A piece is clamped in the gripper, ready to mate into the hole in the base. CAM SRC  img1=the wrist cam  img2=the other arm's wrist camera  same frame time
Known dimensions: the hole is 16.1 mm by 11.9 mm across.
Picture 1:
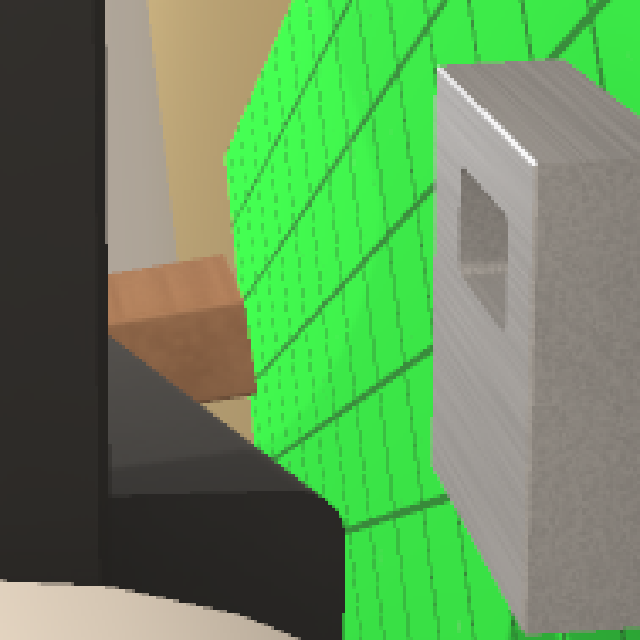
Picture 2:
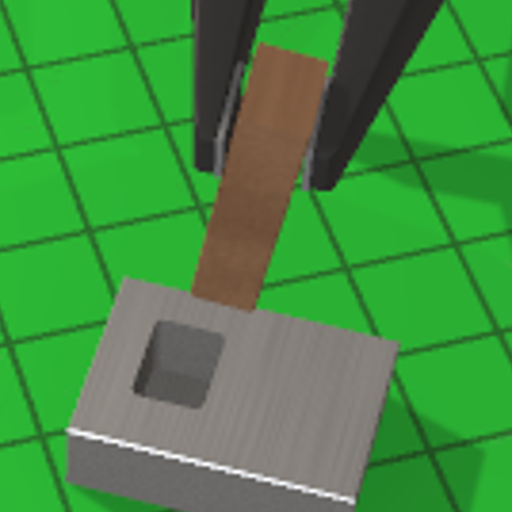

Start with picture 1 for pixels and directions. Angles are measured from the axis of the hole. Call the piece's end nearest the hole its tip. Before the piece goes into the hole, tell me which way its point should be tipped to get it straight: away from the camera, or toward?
Away
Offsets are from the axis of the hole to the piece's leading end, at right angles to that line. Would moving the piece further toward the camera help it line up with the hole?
Yes
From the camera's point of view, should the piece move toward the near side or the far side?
Toward the near side.
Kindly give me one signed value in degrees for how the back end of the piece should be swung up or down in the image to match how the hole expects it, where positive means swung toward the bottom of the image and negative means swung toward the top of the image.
-6.2°
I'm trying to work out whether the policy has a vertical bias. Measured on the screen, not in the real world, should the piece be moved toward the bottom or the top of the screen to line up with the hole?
Top
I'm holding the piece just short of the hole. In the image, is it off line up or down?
down
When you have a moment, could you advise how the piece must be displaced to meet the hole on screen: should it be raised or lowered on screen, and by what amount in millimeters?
Raised, 5.9 mm
